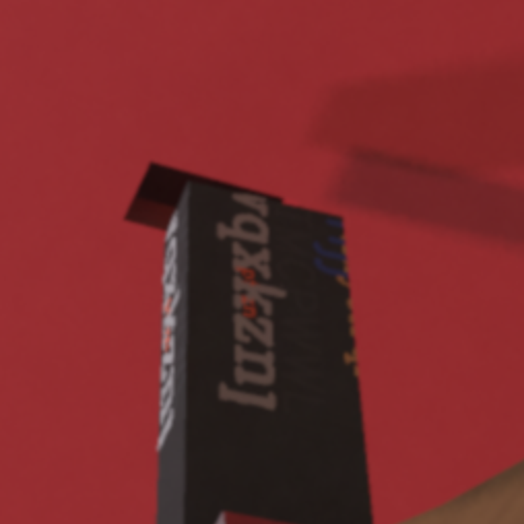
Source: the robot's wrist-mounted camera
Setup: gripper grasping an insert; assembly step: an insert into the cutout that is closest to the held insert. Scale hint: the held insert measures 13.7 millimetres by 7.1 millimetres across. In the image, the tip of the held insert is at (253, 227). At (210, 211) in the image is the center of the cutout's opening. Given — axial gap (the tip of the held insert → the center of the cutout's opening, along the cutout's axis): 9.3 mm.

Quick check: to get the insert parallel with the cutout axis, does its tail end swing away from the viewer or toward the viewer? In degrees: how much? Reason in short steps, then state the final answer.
If it were straight, the insert would be seen about 45° from end-on
It's seen about 45° from end-on
Its tail end leans 45 - 45 = 0°
Answer: 0°
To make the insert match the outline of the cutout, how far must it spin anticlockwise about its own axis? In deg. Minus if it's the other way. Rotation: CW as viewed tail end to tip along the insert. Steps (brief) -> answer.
Across its tip, its midline runs from (176, 210) to (329, 244)
Matched to the cutout, that would run from (177, 207) to (327, 247)
So it's rolled about 3° anticlockwise
Answer: -3
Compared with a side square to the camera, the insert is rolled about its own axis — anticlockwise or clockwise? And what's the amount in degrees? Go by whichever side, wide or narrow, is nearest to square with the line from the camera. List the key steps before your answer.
Across its tip, its midline runs from (176, 210) to (329, 244)
Square to the camera, that would run from (173, 230) to (333, 225)
So it's rolled about 19° clockwise
Answer: clockwise, 19°
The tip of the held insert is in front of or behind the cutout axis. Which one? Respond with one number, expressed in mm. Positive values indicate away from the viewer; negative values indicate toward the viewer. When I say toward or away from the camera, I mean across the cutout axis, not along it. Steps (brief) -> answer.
Tip at (253, 227), cutout at (210, 211)
Gap along the axis ≈ 9.3 mm
Pushed straight in, it lands at (250, 153)
Its miss has a component of 57.3 px toward the viewer
Scale that way ≈ 8.05 px/mm
Offset = 57.3 / 8.05 = 7.1 mm
Answer: -7.1
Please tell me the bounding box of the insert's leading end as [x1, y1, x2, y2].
[164, 181, 342, 272]
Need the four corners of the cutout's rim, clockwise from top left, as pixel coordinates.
(150, 161), (298, 202), (267, 258), (122, 219)
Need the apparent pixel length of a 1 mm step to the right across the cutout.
10.8
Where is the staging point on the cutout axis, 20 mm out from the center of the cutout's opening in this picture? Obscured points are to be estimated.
(210, 386)
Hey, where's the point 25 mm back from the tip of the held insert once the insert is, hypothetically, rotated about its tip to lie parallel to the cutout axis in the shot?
(261, 480)
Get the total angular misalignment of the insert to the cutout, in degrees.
0°
